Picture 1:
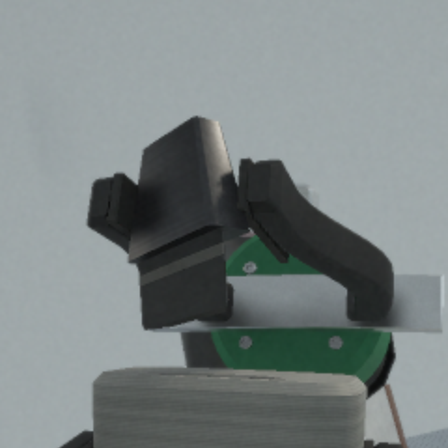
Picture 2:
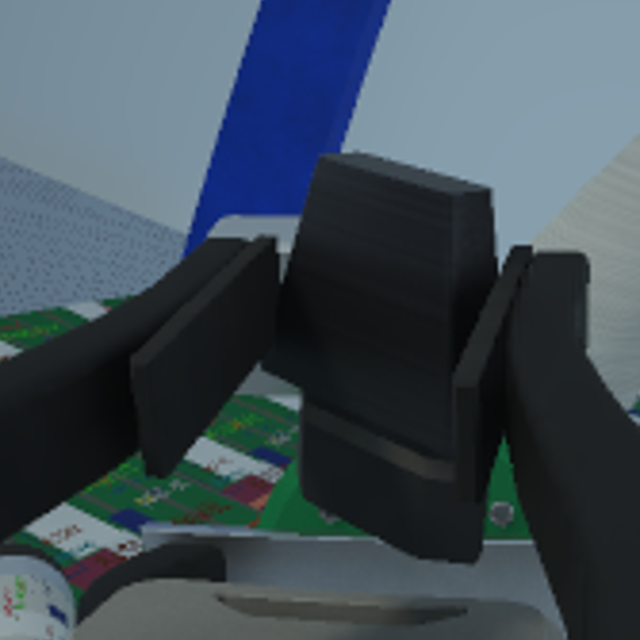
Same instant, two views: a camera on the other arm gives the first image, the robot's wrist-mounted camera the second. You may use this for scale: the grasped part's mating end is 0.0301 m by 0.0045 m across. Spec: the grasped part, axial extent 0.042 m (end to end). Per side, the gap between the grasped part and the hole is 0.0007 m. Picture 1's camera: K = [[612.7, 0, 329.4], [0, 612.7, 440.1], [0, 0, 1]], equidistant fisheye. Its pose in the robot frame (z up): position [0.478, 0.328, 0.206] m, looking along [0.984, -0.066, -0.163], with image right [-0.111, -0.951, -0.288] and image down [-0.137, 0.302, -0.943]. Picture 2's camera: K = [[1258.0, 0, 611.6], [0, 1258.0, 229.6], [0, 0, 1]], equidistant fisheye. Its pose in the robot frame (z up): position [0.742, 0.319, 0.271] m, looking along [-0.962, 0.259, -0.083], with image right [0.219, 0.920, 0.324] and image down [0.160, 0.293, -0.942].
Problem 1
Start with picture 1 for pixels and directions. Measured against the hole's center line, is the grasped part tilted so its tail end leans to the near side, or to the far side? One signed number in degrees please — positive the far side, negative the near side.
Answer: 8

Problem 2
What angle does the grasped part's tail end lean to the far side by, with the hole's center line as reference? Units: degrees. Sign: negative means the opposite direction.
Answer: 8

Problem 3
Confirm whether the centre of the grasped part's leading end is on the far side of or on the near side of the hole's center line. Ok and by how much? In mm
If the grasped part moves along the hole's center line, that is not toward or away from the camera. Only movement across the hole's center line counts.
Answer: far side, 1.8 mm

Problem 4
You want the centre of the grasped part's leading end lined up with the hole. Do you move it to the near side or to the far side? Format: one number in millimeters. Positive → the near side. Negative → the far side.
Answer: 1.8

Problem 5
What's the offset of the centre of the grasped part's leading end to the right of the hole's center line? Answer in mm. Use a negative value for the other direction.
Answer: -4.9

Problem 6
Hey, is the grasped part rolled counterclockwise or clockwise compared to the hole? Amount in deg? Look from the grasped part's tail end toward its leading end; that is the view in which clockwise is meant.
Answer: clockwise, 31°

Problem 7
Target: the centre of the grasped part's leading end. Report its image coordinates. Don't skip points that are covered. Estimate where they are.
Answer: (189,319)

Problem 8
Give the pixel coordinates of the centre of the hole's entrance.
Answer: (211,375)

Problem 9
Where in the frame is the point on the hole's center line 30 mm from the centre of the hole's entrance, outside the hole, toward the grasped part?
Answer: (216,230)

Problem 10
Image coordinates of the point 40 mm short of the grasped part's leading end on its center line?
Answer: (180,143)

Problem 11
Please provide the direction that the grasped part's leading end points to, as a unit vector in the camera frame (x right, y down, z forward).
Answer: [0.09, 0.99, 0.07]

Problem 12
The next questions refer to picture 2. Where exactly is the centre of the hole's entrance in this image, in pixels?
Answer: (333,610)

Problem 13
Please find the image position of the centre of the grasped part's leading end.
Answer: (370,523)

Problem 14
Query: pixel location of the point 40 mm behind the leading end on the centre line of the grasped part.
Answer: (400,185)

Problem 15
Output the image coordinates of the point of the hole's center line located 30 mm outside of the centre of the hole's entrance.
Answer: (318,367)

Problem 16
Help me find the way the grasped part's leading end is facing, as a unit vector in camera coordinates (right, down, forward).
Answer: [-0.14, 0.97, 0.21]

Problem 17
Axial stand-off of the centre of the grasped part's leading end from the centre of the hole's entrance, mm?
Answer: 11.4 mm

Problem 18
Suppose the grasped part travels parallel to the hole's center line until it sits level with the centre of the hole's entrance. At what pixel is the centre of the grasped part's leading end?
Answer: (375,612)

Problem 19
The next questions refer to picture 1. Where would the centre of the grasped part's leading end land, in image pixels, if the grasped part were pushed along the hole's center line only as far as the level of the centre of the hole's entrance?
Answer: (188,374)
